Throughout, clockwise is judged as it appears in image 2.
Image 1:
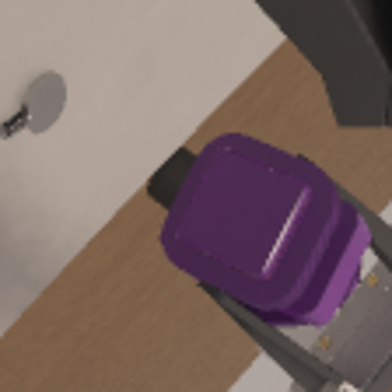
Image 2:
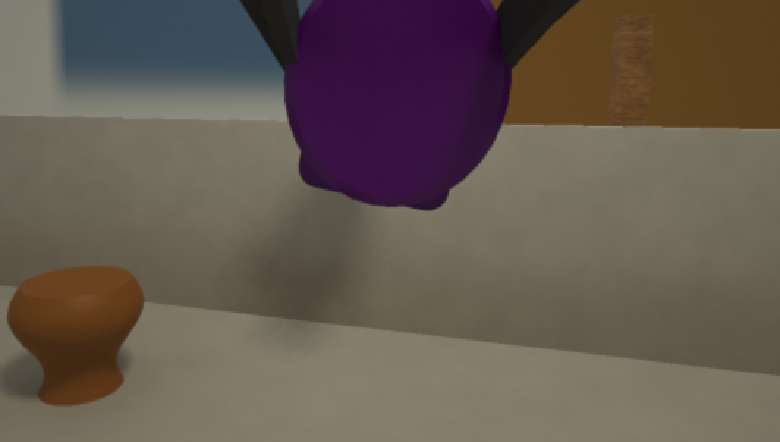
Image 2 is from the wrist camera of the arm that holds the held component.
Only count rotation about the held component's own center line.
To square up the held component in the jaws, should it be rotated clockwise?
no

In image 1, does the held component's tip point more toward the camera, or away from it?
toward

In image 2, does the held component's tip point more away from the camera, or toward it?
away

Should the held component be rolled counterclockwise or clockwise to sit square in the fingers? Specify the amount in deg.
counterclockwise, 12°
